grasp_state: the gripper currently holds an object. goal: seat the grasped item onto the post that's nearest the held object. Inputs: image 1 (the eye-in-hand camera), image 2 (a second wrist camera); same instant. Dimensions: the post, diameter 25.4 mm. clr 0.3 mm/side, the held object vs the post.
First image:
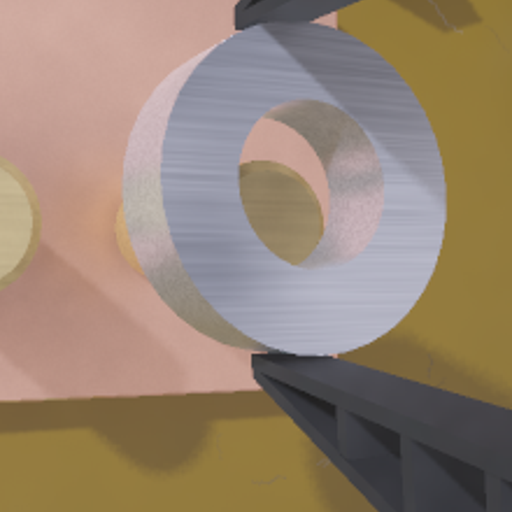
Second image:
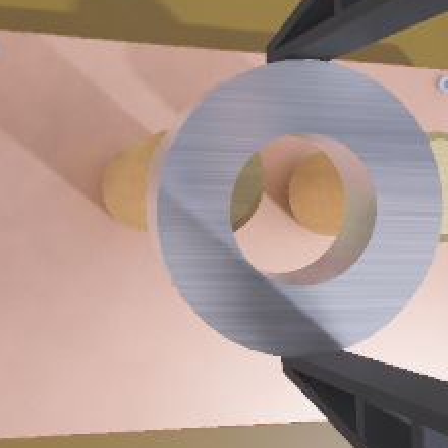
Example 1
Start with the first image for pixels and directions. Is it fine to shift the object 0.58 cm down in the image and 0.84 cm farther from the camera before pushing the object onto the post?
Not yet. Tilt the object's tail end 4 degrees down in the image and 6 degrees closer to the camera, pivoting on its leading end. Then make that move, and guide it straight on.
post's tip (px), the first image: (268, 227)
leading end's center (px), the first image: (264, 194)
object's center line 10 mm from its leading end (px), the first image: (297, 187)
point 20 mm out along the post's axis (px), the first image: (321, 227)
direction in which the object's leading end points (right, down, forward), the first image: [-0.41, 0.15, 0.90]
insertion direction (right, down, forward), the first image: [-0.32, 0.07, 0.94]
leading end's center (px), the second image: (279, 203)
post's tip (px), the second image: (210, 177)
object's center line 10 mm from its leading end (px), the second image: (296, 207)
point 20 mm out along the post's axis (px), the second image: (243, 172)
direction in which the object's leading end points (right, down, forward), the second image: [-0.19, -0.04, 0.98]
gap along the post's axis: 1.63 cm
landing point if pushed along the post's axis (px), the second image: (250, 204)
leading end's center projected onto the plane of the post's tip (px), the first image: (225, 198)
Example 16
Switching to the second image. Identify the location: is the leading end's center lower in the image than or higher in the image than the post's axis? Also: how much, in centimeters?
lower, 0.62 cm
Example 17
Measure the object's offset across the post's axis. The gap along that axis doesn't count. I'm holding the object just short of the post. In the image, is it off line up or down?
down
